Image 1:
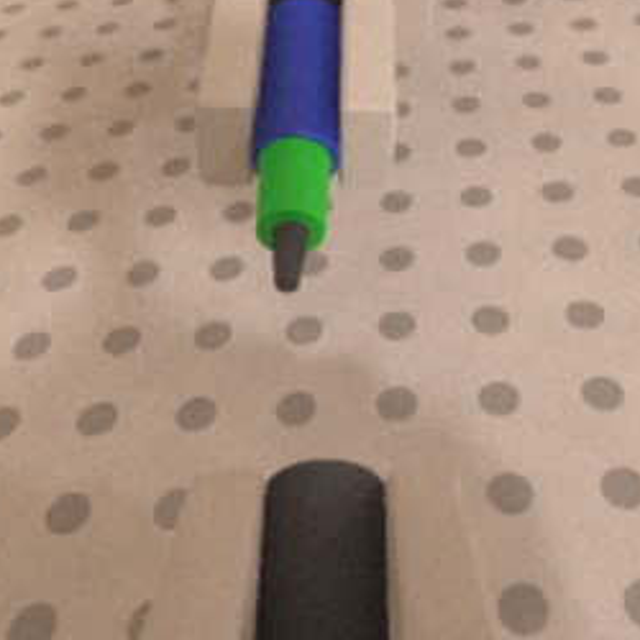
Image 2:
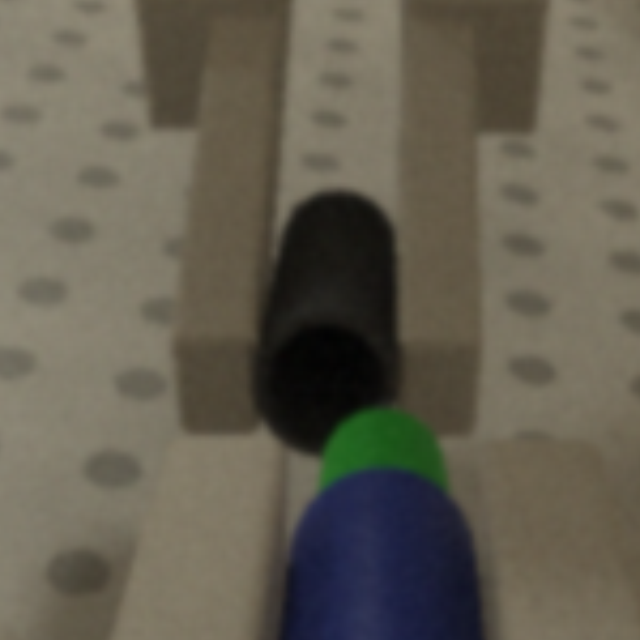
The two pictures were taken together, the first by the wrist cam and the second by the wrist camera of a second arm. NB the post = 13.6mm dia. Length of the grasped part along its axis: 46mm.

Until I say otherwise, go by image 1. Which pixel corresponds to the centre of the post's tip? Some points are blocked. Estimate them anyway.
[286, 285]

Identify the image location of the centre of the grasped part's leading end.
[325, 489]

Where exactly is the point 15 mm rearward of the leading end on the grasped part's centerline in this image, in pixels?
[322, 600]

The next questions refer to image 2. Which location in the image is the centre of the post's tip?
[384, 423]

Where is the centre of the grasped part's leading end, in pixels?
[325, 385]

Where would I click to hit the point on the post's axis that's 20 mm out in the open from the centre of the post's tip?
[385, 347]

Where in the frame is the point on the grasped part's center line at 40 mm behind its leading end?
[337, 262]

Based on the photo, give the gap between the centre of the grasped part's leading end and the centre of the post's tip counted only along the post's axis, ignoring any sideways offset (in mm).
29.3 mm

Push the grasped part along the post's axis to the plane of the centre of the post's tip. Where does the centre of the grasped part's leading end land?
[313, 504]

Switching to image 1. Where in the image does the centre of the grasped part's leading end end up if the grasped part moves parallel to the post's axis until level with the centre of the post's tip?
[329, 315]

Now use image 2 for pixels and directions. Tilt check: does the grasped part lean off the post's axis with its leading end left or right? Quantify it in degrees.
0 degrees

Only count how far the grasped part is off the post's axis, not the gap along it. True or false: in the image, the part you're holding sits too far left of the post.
True

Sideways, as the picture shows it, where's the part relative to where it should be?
Too far left

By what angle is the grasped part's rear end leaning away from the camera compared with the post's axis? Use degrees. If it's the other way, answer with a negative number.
-1

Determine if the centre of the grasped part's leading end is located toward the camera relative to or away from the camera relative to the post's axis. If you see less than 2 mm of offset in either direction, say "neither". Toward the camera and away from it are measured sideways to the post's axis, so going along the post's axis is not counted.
away

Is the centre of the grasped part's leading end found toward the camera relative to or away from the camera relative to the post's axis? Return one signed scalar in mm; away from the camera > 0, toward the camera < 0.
8.6

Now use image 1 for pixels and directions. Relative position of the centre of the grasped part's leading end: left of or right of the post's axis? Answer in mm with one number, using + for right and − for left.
7.4

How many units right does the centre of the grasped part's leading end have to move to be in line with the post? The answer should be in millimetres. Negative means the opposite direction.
-7.4
